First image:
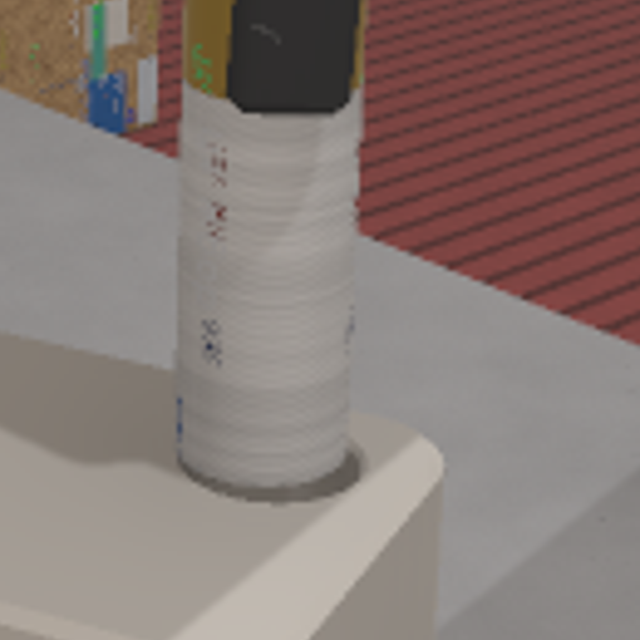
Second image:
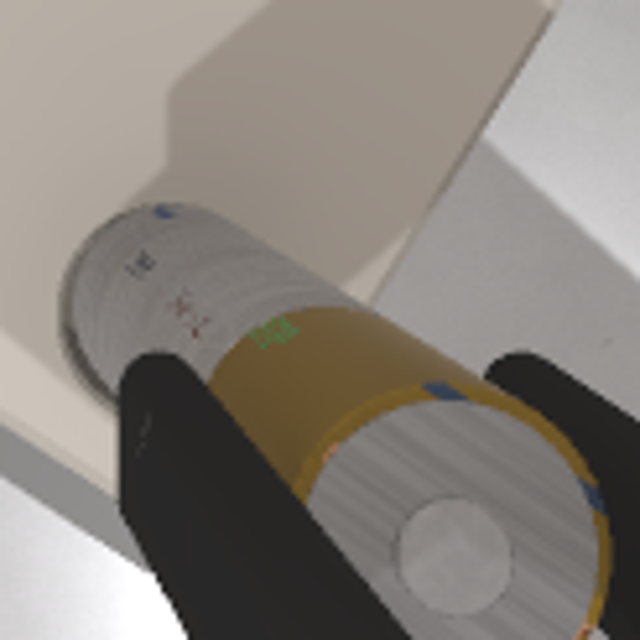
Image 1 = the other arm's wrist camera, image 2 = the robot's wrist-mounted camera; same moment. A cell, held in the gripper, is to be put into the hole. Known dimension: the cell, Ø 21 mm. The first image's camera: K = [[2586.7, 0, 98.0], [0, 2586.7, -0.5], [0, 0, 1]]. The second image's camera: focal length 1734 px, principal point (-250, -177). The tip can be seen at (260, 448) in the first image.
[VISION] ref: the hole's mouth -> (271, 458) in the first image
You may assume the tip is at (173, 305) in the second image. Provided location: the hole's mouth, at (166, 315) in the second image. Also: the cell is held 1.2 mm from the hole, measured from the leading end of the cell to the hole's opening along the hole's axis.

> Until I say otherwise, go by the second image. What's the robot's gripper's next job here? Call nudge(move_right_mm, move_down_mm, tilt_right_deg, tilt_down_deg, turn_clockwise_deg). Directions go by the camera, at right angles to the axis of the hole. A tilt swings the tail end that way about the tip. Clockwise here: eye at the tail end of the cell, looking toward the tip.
nudge(-0.4, 1.4, 0, 0, 0)
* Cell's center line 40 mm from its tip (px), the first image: (270, 138)
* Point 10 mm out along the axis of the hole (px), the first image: (274, 382)
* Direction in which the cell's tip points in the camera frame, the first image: [-0.01, 0.96, 0.30]
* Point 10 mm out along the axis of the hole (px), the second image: (192, 339)
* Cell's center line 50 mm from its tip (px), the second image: (339, 454)
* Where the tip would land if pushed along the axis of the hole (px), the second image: (170, 302)
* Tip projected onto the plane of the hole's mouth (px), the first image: (260, 457)
